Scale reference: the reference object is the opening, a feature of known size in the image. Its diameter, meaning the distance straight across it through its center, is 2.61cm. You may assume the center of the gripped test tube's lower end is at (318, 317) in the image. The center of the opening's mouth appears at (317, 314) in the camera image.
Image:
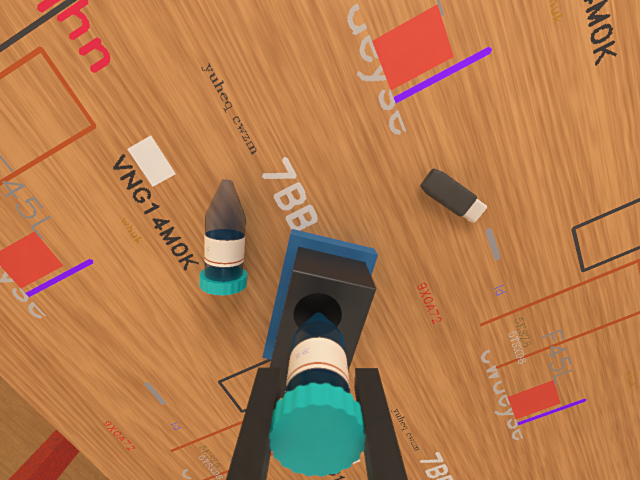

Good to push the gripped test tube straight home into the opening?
Yes. It's lined up and straight, so push it straight in.
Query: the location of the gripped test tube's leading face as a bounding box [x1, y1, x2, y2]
[312, 312, 324, 322]
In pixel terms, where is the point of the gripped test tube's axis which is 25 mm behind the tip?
(318, 348)
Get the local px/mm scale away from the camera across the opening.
1.6
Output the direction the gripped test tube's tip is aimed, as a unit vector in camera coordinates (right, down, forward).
[-0.01, -0.30, 0.95]
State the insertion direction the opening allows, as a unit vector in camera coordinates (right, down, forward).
[-0.01, -0.30, 0.95]
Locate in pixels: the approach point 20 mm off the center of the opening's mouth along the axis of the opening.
(317, 338)
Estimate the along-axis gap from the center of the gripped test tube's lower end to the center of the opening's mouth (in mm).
1.8 mm
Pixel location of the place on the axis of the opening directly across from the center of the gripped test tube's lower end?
(317, 316)
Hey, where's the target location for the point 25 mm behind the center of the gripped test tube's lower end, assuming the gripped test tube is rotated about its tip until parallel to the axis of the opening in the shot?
(318, 348)
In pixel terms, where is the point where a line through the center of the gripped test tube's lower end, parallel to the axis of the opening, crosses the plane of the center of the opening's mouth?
(318, 315)
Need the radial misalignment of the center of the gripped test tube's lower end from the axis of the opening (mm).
0.6 mm
